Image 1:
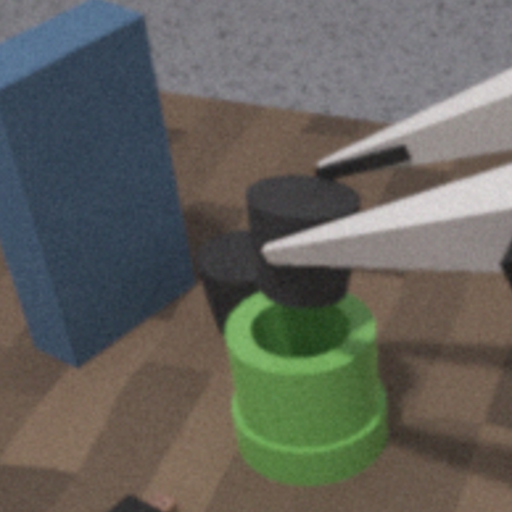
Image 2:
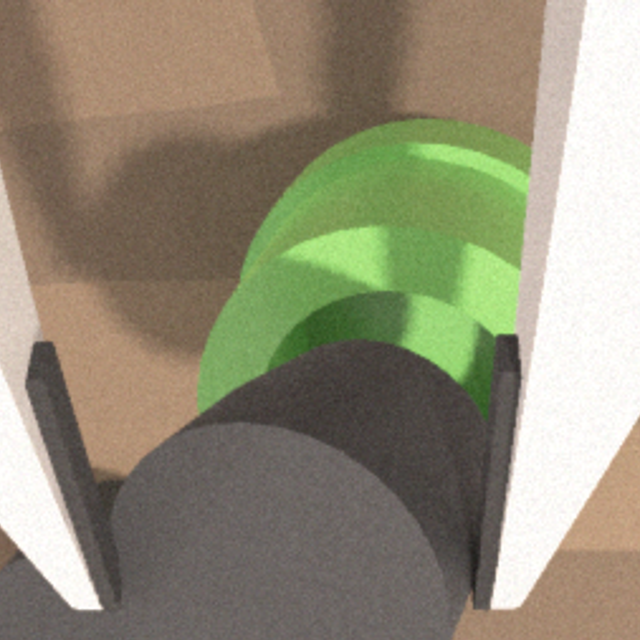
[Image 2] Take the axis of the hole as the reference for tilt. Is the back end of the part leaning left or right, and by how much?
Left, 10°
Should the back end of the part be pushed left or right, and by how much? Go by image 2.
Right, 10°
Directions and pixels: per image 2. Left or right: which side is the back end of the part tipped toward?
Left
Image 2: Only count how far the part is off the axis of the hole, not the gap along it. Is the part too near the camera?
Yes
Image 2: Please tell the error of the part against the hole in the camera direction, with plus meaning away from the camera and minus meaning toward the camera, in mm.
-2.1 mm
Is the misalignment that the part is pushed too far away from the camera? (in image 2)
No
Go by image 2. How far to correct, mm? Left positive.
-0.7 mm
